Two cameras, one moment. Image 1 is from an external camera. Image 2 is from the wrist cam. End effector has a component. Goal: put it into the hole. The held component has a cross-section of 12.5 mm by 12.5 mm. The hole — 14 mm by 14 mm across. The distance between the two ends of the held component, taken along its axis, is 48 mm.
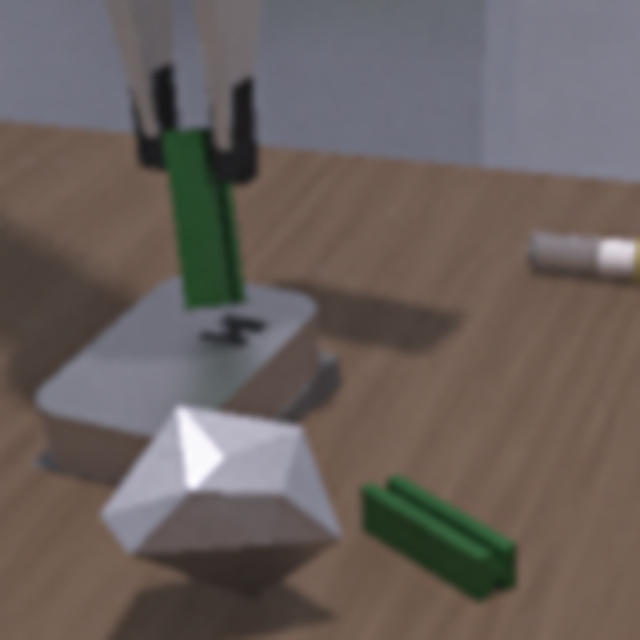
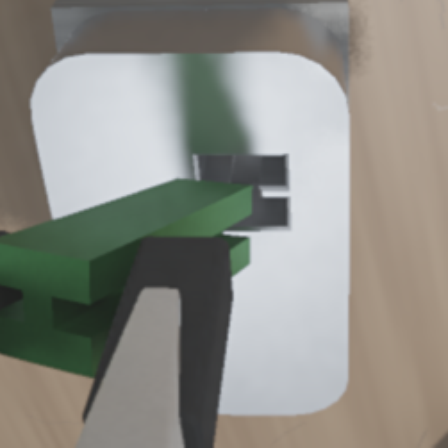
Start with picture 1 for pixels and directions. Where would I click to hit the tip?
(216, 307)
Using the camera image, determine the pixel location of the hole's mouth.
(233, 330)
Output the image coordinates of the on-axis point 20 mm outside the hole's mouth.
(225, 266)
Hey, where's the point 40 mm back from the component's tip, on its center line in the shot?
(197, 159)
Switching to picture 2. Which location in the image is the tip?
(213, 220)
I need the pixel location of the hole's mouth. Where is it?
(243, 194)
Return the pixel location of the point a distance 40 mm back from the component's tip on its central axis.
(78, 289)
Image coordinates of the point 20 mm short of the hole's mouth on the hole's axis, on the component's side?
(233, 273)
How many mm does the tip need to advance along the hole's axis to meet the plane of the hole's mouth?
7 mm
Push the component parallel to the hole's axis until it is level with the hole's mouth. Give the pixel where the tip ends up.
(217, 197)
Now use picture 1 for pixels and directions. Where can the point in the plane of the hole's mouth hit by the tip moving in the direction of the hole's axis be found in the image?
(219, 328)
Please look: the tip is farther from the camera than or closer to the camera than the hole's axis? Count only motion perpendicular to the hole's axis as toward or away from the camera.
Farther
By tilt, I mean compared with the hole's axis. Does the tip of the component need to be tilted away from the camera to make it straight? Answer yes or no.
yes
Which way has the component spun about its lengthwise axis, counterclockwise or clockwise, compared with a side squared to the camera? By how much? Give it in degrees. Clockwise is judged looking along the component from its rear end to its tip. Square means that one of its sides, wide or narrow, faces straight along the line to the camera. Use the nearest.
Can't tell exactly from this view: somewhere between 55.0° clockwise and 8.0° clockwise. I'd look again from closer, or from another side.
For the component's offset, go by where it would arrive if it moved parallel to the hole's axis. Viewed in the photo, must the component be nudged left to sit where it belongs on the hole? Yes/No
No
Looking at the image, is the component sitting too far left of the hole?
Yes
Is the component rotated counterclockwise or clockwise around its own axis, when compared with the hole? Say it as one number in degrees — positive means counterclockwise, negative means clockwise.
0.0
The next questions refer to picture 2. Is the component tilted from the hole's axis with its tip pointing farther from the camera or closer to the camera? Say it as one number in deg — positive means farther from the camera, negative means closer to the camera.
21.1
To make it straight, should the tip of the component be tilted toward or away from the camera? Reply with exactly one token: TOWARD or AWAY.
TOWARD
